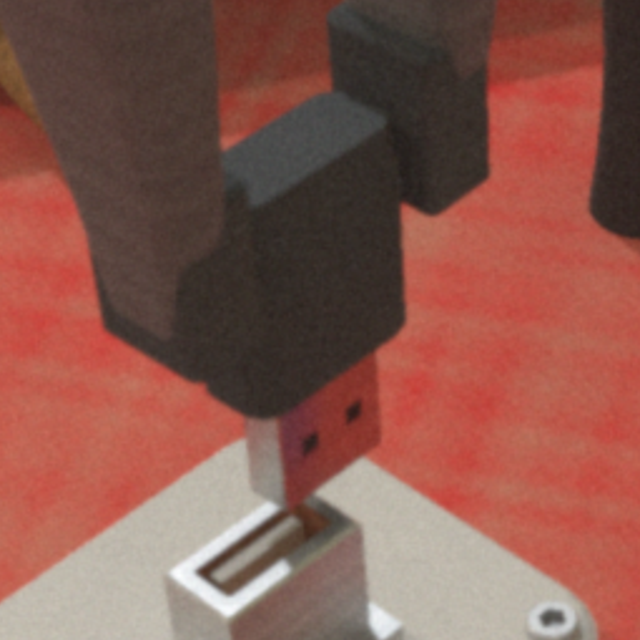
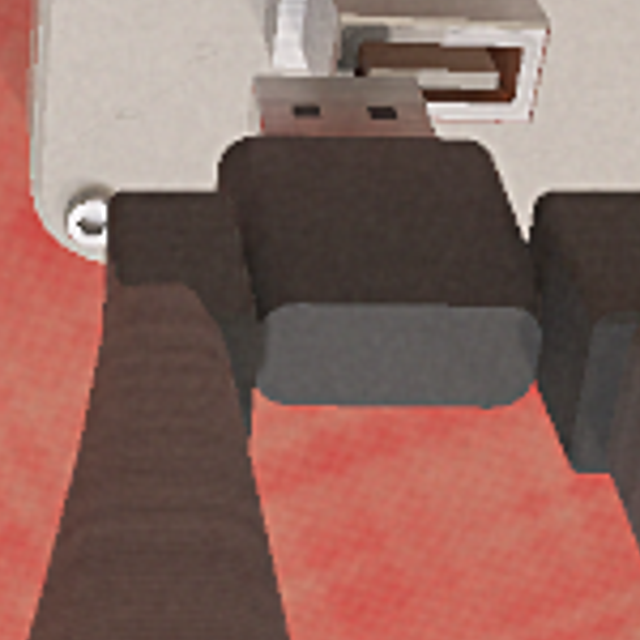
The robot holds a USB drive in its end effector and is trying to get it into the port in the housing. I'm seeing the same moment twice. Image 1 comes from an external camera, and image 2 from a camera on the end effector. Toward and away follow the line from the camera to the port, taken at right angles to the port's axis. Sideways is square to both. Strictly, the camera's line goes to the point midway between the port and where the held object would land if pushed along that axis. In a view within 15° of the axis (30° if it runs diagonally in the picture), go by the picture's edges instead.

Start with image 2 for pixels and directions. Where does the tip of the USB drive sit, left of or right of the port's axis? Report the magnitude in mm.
left, 8 mm
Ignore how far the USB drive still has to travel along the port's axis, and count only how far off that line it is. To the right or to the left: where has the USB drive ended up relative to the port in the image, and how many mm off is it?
To the left, 8 mm
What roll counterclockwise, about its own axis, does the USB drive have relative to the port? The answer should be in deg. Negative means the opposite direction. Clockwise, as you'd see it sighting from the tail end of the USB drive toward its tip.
+2.1
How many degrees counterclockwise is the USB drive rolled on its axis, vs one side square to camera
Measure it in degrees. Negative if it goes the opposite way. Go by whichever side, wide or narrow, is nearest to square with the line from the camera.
-18.0
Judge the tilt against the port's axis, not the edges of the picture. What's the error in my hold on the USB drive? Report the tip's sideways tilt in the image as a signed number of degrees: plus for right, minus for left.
2.0°
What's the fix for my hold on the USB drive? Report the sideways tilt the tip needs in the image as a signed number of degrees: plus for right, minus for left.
-2.0°
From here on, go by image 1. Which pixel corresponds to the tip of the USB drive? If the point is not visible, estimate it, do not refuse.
[317, 467]
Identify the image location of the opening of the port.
[263, 547]
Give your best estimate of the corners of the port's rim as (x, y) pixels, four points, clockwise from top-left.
[191, 572], [295, 497], [333, 522], [229, 599]
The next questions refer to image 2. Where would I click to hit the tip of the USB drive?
[331, 102]
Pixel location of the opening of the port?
[437, 72]
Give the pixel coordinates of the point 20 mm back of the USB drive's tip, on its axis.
[369, 248]
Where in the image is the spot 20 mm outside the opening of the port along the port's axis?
[498, 207]
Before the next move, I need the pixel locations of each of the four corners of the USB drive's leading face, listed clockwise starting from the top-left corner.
[251, 73], [417, 76], [410, 131], [246, 128]
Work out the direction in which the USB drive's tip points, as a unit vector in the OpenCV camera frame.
[0.00, -0.54, 0.84]
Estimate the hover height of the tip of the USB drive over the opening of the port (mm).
3 mm
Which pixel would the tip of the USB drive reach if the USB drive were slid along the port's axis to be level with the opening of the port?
[325, 86]
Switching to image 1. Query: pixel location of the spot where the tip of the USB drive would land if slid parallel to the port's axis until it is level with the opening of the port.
[319, 490]
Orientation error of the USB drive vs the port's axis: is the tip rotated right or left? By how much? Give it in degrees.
left, 0.6°
